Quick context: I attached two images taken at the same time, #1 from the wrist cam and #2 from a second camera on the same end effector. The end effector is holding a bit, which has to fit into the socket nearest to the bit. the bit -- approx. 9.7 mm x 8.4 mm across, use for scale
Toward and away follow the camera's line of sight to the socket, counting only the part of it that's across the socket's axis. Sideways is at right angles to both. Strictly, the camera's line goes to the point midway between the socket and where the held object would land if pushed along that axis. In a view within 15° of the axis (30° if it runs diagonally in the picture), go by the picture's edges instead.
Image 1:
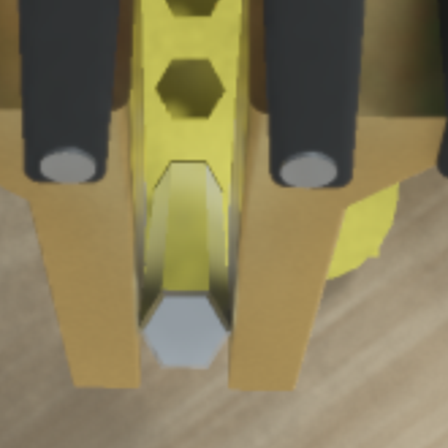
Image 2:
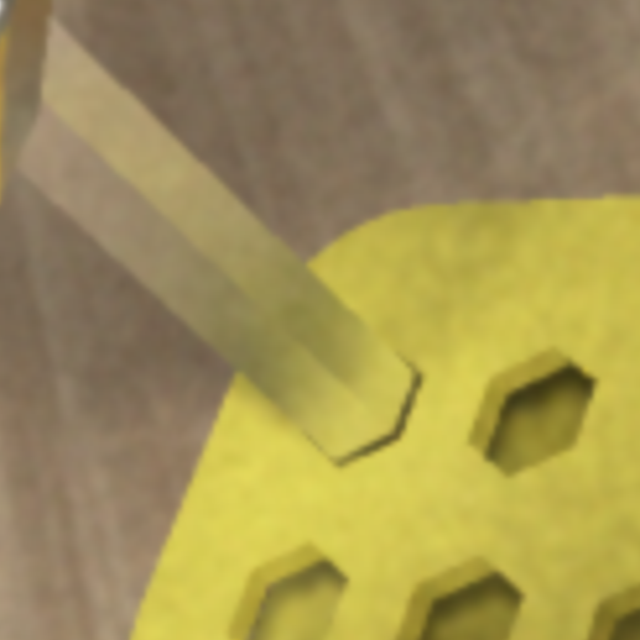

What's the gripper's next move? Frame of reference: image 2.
It's lined up and straight, so slide it straight in.
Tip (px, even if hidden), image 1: [188, 190]
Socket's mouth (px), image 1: [188, 190]
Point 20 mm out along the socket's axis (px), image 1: [187, 222]
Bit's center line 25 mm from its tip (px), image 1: [187, 231]
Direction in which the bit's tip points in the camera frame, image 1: [0.01, -0.29, 0.96]
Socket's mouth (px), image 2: [363, 405]
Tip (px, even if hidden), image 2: [362, 404]
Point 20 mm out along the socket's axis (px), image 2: [199, 251]
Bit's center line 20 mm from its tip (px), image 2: [198, 250]
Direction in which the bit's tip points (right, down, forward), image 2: [0.64, 0.59, 0.49]
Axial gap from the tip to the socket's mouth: 0.2 mm
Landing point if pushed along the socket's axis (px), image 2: [363, 405]
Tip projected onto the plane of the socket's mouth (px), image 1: [188, 190]
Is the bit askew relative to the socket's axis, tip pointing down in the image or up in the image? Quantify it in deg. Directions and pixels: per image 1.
0 degrees
